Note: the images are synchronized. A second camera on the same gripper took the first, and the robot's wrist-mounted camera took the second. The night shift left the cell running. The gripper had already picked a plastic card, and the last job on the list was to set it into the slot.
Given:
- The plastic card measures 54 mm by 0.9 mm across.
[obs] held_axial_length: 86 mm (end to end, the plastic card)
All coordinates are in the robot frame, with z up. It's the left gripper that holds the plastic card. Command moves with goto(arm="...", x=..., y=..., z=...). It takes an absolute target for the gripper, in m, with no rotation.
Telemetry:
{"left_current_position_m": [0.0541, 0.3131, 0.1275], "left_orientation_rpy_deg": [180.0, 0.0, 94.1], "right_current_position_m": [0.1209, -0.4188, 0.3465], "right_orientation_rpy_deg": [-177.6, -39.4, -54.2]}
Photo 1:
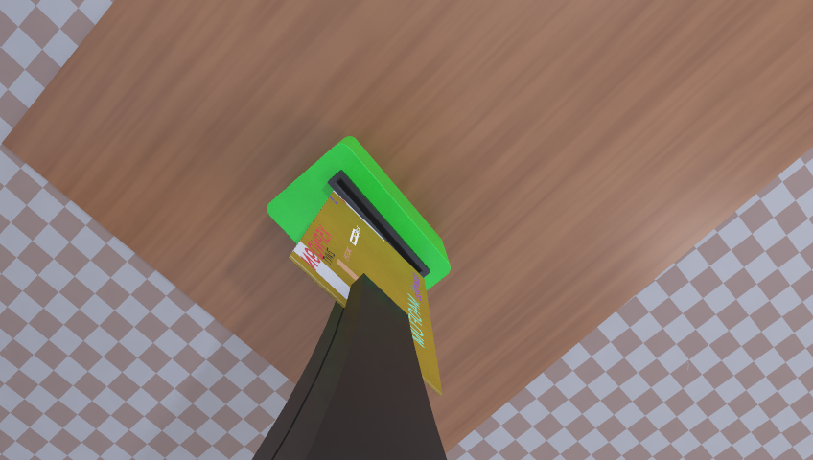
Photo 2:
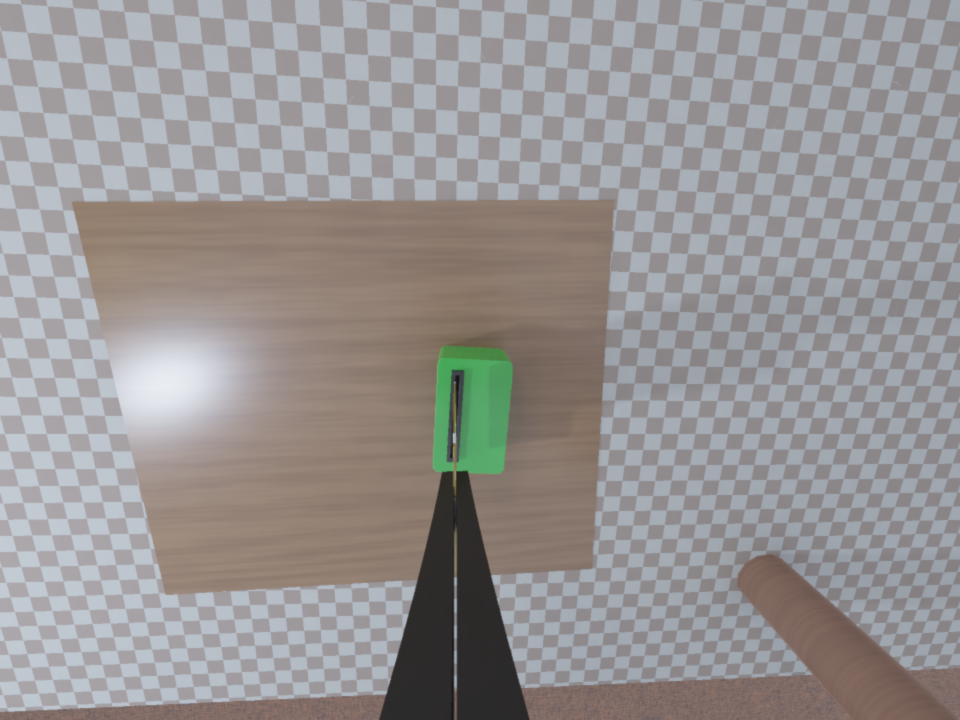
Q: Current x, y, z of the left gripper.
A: [0.0541, 0.3131, 0.1275]
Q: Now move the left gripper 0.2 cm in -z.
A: goto(arm="left", x=0.0541, y=0.3131, z=0.1255)
